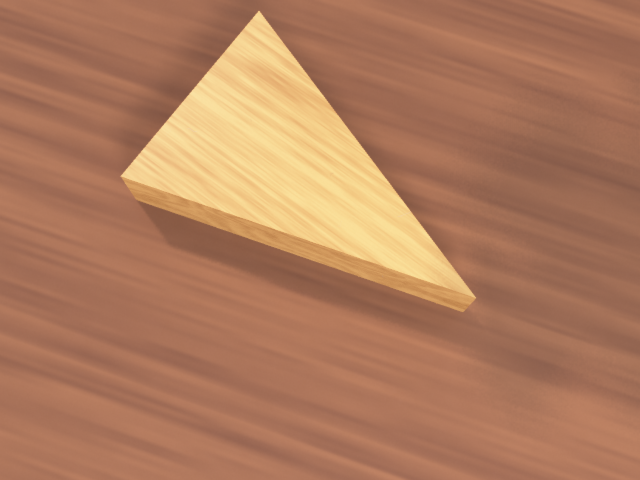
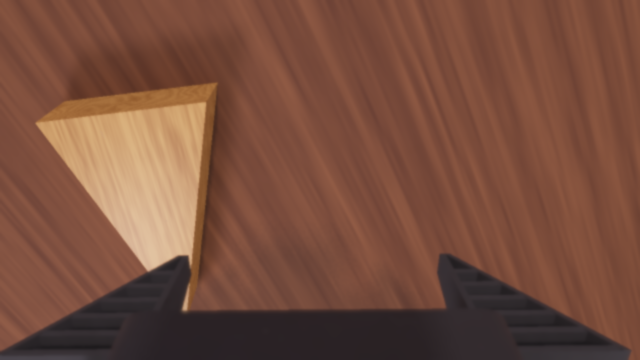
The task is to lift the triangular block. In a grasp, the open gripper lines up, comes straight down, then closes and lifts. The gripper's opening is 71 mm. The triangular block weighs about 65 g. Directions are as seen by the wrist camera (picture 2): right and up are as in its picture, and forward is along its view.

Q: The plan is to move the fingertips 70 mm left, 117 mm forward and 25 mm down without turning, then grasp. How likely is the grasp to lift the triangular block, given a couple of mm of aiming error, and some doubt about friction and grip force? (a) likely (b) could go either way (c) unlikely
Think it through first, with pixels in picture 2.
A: Open fingertips: [111, 276] and [249, 275]
Their height above the table: 13 mm
Way in: clear.
The fingers overlap it by 15 mm from their tips.
Width at the pads: 14 mm
Once gripped, the pads press on it about 20° from head-on.
Weight: about 65 g
Center of mass: [154, 178], 57 mm horizontally from the middle of where it's gripped
The pads can hold that.
Answer: a
